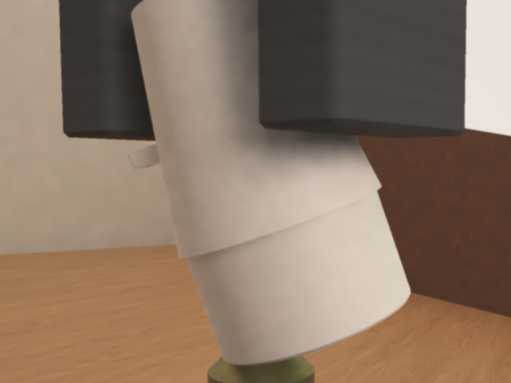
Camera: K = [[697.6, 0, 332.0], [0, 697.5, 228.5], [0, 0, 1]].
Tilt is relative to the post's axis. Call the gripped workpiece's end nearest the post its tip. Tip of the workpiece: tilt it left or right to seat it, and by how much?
Left by 19°
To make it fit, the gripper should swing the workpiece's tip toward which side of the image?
Left
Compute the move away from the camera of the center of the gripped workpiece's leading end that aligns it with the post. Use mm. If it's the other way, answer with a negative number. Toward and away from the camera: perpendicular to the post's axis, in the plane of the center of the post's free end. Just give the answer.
2.2
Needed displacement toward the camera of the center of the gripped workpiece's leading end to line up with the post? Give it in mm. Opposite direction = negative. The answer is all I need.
-2.2
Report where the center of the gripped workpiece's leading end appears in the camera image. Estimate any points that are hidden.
(317, 323)
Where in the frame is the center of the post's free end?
(261, 350)
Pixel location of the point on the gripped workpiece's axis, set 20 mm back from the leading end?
(250, 136)
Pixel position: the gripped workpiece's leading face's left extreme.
(224, 356)
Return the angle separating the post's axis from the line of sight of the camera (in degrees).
75
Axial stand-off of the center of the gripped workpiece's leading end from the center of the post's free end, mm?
3.3 mm
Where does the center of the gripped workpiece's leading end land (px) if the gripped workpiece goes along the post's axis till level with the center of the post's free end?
(317, 355)
